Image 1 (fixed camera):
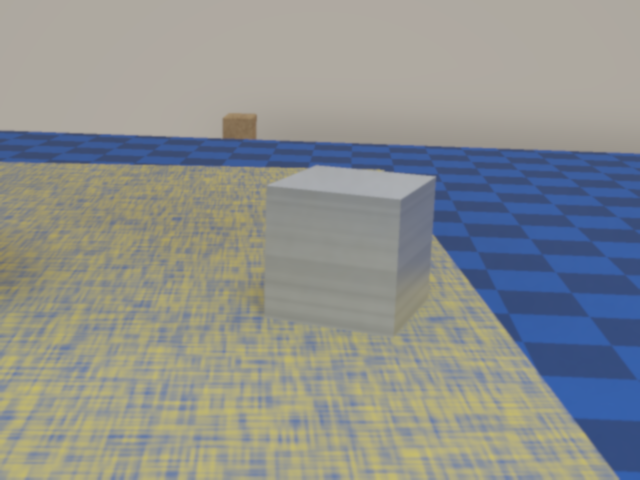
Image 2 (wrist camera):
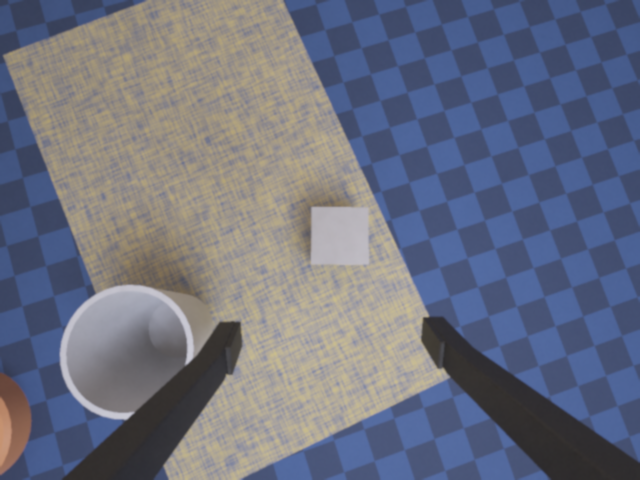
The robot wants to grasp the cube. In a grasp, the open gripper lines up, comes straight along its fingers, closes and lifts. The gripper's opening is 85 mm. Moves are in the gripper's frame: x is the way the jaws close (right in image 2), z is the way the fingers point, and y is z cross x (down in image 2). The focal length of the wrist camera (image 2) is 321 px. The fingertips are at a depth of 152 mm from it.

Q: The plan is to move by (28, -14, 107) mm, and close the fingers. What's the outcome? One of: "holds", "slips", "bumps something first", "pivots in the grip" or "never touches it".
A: holds

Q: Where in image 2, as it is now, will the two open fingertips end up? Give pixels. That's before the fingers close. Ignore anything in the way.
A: (304, 242) and (411, 241)

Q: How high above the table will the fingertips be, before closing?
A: 29 mm

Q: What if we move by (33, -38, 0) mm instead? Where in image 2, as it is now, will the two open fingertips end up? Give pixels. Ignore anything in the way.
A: (310, 254) and (499, 251)

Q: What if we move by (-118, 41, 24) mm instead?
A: (44, 381) and (197, 377)
